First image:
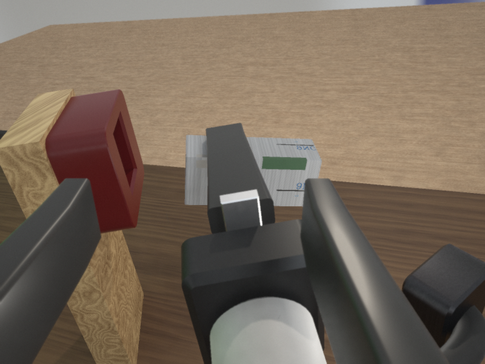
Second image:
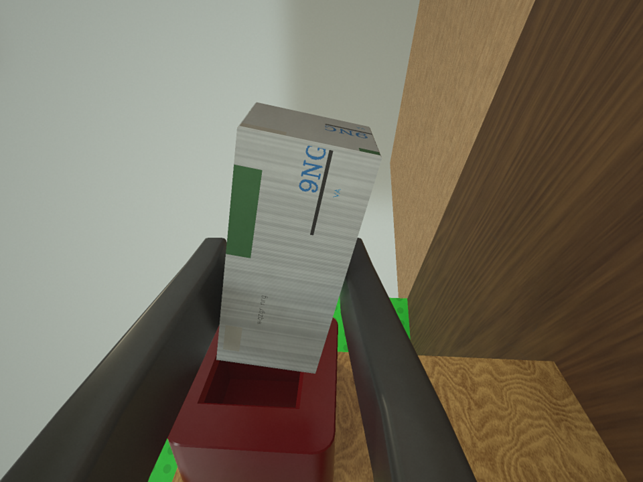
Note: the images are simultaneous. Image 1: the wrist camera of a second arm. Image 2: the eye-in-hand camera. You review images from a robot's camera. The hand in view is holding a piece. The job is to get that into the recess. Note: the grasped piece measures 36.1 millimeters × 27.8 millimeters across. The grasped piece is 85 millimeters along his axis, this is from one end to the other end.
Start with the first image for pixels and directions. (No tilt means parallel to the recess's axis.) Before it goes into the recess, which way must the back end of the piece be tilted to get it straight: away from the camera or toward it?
The back end must be tilted 4.7° toward the camera.

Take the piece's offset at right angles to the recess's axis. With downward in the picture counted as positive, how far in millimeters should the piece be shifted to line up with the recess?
-17.1 mm

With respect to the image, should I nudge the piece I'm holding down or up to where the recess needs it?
up

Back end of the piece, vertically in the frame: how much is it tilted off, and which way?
11.1°, down

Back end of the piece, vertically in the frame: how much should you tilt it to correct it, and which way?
11.1°, up

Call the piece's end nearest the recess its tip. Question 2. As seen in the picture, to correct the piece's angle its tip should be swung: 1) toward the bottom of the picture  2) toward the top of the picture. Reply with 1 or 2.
1

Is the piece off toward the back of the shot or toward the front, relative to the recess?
Toward the front

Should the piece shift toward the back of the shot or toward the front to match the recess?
Toward the back
